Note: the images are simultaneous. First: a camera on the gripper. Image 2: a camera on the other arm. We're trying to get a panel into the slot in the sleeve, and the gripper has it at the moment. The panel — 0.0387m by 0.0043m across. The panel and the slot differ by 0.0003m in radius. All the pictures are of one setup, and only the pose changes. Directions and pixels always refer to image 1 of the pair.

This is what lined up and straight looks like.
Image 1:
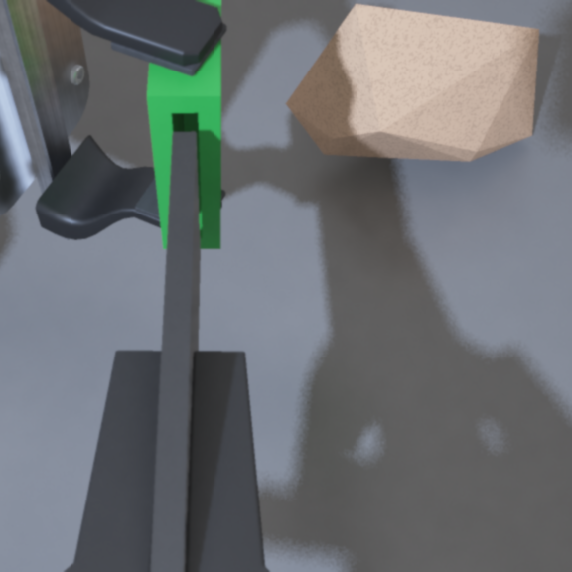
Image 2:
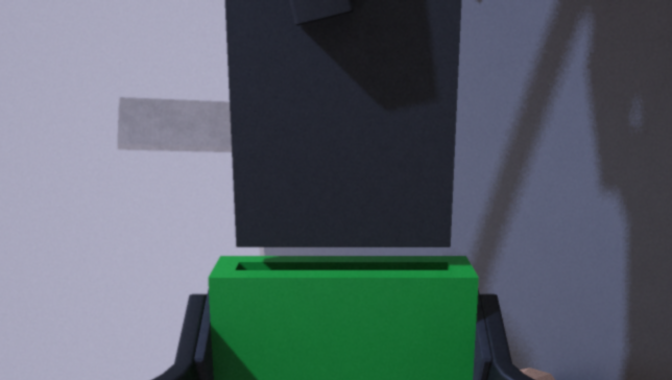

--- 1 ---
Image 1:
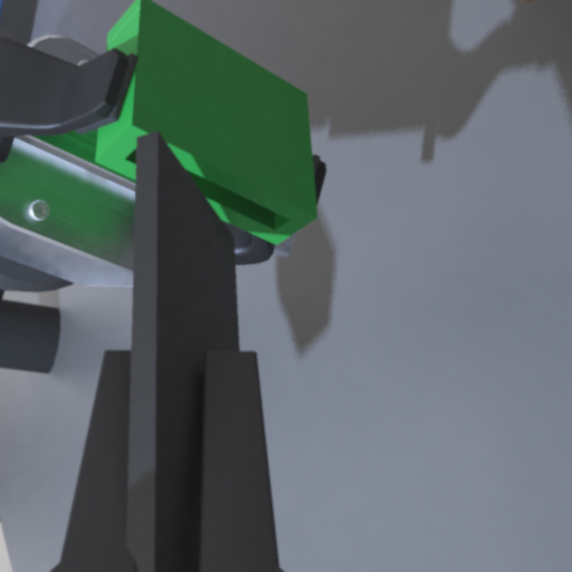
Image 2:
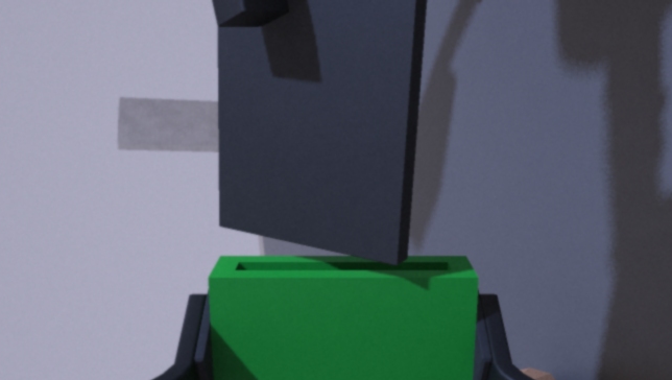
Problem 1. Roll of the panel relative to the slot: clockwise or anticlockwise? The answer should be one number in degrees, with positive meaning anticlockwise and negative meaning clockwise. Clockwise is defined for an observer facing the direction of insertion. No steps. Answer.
-30.3
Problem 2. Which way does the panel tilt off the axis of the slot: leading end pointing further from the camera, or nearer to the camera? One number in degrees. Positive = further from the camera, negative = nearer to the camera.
-2.2
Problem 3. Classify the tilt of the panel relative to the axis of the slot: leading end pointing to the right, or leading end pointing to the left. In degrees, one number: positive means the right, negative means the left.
-1.6
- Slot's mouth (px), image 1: (211, 191)
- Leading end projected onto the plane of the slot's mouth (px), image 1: (190, 175)
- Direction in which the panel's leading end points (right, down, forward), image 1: [-0.01, -0.87, 0.50]

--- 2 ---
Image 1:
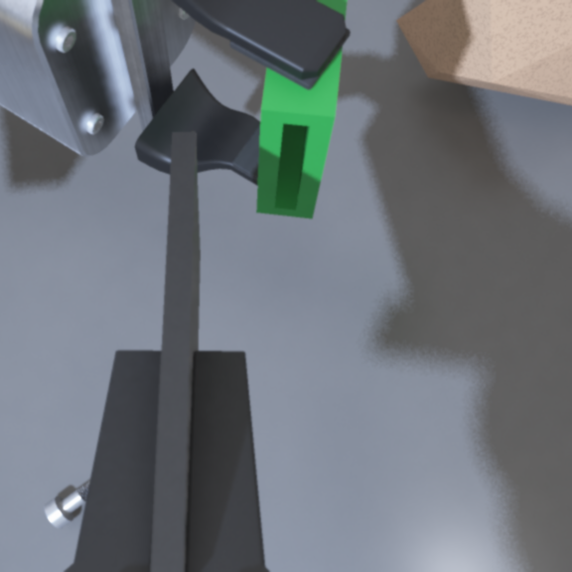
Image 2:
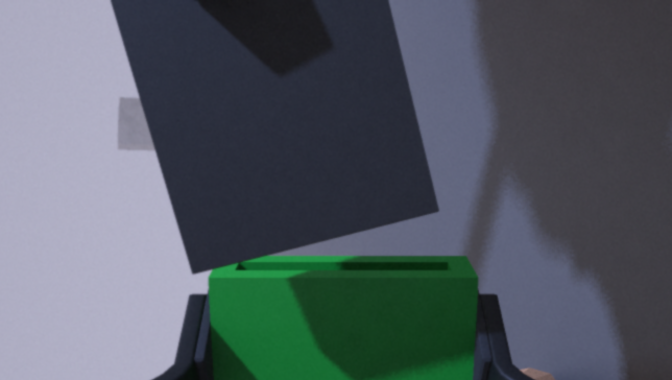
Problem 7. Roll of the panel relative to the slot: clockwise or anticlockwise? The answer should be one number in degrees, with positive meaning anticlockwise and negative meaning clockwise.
-0.3
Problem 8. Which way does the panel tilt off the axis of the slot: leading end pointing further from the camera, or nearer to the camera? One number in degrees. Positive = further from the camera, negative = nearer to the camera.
15.2
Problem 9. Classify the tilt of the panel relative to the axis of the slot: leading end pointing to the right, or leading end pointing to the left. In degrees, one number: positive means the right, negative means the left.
-6.7
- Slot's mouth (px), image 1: (290, 171)
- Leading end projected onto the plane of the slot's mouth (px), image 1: (195, 152)
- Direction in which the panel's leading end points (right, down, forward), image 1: [0.03, -0.84, 0.54]

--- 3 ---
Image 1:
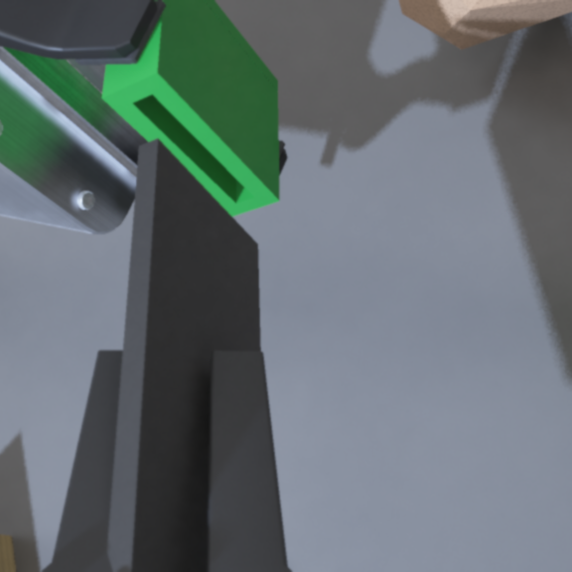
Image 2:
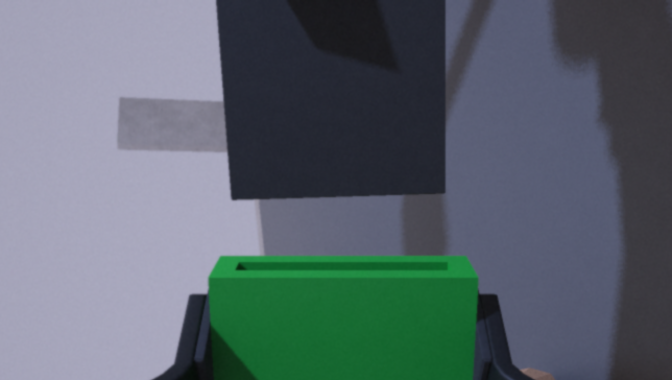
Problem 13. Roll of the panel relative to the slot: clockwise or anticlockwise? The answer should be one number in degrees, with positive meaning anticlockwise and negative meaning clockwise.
-1.6
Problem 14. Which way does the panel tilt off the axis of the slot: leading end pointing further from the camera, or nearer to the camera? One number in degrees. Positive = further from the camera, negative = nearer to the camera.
3.2
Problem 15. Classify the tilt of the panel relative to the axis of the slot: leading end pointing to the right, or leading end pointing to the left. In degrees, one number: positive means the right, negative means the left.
-0.9
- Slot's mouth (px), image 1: (197, 153)
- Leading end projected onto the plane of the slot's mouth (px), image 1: (205, 147)
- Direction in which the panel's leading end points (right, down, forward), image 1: [0.03, -0.84, 0.54]

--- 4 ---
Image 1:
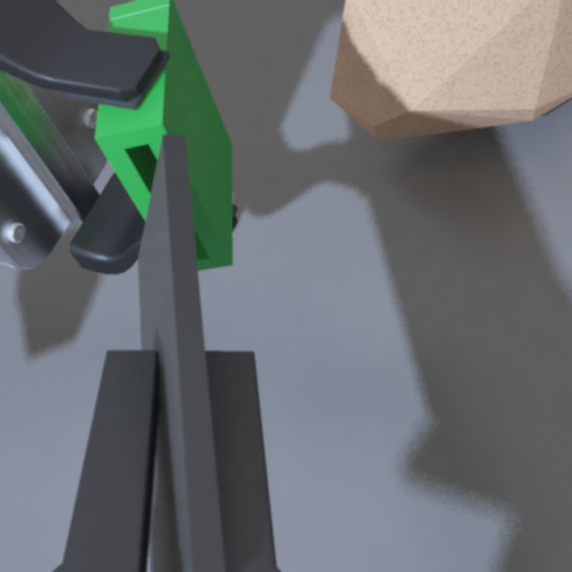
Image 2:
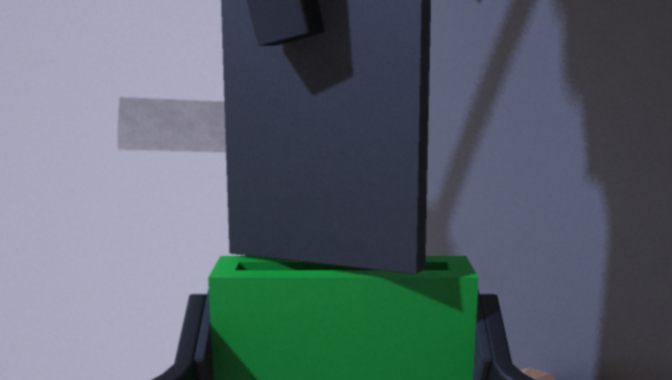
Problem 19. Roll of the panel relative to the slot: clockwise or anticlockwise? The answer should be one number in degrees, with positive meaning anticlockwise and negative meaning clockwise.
-27.7
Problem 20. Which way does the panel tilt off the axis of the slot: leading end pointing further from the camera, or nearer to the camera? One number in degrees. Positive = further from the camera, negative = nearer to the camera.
2.1
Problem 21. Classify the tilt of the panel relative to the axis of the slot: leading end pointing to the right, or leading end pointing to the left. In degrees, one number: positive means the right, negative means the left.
-5.3
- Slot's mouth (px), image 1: (170, 208)
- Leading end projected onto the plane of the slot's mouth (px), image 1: (159, 198)
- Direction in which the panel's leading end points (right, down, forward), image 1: [-0.07, -0.82, 0.57]
